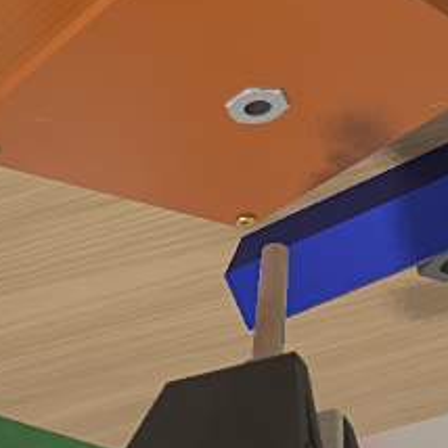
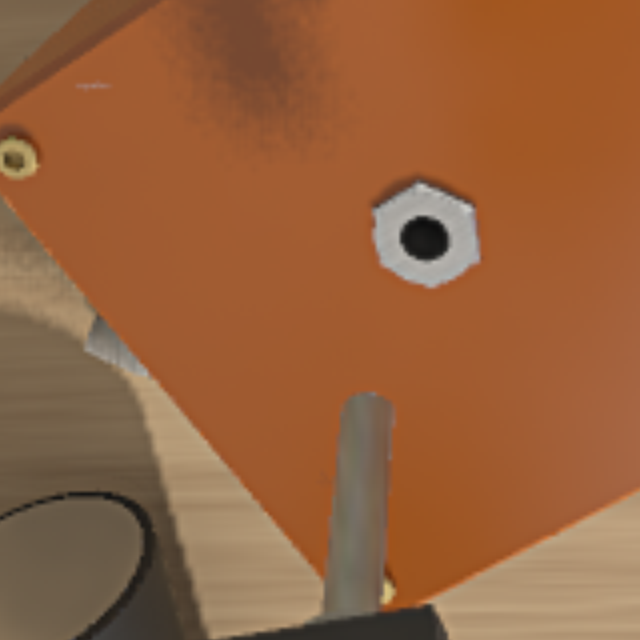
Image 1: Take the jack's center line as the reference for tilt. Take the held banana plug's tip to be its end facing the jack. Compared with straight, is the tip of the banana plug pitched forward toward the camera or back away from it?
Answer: The tip is pitched back away from the camera.
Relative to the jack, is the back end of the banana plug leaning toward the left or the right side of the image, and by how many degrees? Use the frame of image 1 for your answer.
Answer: Toward the left side, 9.1 degrees
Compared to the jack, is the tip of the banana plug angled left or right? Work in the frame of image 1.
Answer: Right.
